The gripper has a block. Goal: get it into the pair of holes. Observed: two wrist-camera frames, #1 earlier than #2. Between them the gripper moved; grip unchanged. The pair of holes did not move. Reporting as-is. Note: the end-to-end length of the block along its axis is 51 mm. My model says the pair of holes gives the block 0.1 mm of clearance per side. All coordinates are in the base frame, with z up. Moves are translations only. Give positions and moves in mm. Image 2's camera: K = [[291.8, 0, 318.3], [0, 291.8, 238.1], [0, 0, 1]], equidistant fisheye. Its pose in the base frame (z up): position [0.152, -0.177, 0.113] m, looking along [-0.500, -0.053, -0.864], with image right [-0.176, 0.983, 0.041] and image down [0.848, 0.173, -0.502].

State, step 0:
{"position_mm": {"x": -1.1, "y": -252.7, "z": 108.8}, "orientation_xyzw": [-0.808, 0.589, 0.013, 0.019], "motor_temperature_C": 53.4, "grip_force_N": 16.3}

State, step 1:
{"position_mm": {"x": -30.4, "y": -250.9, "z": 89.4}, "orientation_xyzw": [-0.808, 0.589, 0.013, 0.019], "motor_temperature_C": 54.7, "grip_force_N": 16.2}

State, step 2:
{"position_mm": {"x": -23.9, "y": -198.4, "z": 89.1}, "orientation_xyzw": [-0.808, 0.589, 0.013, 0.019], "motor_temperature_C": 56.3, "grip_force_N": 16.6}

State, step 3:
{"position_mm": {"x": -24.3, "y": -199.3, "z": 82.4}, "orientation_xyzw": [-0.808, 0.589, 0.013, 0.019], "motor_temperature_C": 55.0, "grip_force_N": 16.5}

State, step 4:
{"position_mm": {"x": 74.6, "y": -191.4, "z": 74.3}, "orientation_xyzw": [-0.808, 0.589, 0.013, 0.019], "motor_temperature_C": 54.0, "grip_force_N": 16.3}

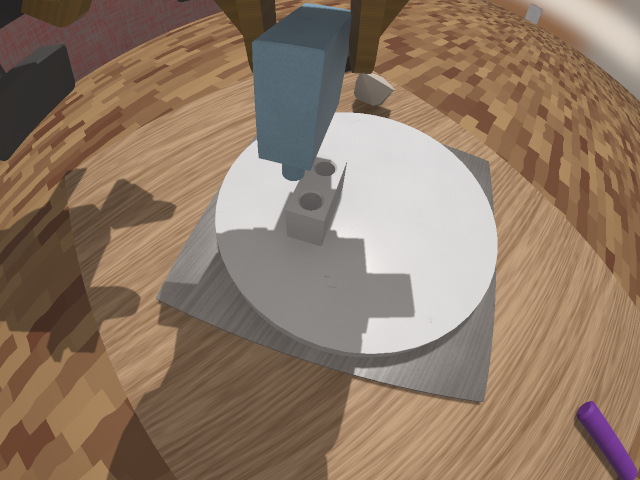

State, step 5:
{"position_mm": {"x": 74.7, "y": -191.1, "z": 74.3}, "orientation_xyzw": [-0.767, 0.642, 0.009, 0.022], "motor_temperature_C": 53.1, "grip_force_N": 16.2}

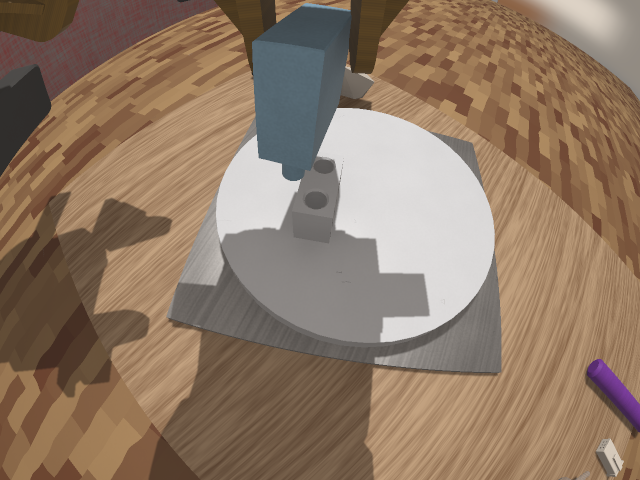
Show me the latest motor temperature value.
53.1 C
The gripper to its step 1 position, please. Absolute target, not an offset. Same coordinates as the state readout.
{"x": -30.4, "y": -250.9, "z": 89.4}
